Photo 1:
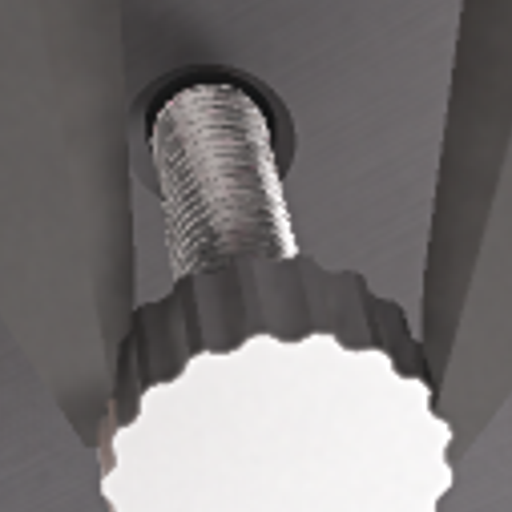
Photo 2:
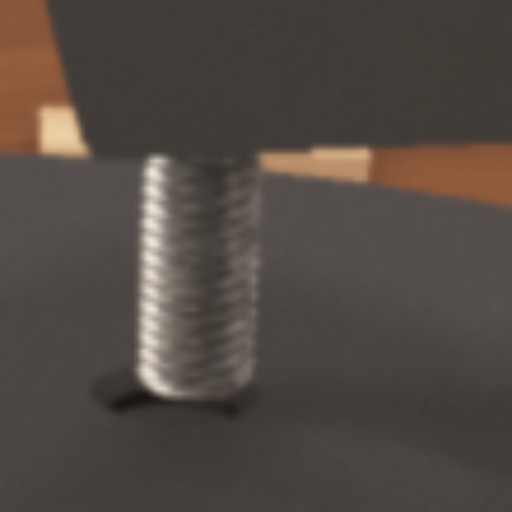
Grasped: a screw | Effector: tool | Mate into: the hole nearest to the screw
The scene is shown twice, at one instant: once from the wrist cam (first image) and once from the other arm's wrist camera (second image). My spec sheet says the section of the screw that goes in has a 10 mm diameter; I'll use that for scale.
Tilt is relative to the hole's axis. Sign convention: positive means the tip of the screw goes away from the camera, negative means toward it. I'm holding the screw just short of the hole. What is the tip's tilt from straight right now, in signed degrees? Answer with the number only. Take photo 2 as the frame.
10
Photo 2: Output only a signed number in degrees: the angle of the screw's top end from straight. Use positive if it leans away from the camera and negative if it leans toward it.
-10
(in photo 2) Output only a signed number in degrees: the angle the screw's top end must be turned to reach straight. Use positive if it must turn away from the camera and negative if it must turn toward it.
10
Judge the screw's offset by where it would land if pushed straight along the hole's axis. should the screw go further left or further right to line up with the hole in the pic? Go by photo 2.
further left
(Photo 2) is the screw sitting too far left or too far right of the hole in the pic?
too far right
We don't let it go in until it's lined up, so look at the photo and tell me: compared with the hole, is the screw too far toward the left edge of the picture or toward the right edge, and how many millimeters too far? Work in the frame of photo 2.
Toward the right edge, 2 mm
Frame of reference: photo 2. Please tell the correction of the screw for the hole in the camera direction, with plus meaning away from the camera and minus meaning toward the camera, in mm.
+1 mm
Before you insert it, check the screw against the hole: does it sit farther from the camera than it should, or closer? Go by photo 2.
Closer
